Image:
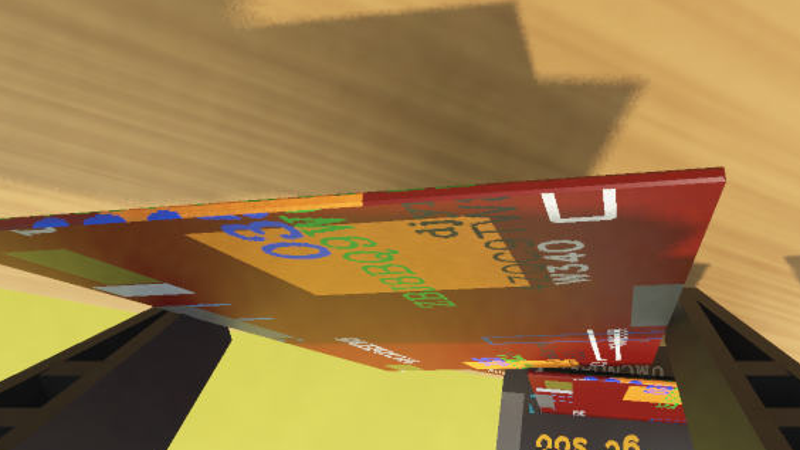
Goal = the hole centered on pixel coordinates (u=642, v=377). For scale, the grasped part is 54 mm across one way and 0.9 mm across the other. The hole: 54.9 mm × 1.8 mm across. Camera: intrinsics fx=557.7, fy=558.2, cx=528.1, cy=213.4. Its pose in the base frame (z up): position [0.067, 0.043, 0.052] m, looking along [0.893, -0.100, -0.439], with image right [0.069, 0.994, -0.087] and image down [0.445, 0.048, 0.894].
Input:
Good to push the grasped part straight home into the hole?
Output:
Not yet. Tilt the grasped part's rear end 5 degrees right and 5 degrees up in the image, pivoting on its tip. Roll it 5 degrees clockwise, as seen from its rear end. Shift the grasped part 30.9 mm right and 5.0 mm up in the image. Then push it straight in.

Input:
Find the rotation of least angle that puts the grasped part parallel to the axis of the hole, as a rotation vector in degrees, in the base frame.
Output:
[0, -5, -5]

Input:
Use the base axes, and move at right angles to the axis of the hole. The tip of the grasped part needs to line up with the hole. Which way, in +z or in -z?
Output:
-z

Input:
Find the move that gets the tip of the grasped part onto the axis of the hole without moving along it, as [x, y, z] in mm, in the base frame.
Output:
[0.0, 30.3, -7.7]
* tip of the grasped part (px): (515, 366)
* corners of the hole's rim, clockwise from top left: (544, 367), (744, 382), (744, 388), (544, 373)
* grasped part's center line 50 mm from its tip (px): (442, 318)
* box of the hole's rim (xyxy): [544, 367, 744, 388]

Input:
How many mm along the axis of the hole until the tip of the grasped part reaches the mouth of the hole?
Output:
Hard to tell from nearly end-on: probably 39 to 56 mm. A look from the side would help.
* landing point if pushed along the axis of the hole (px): (529, 398)
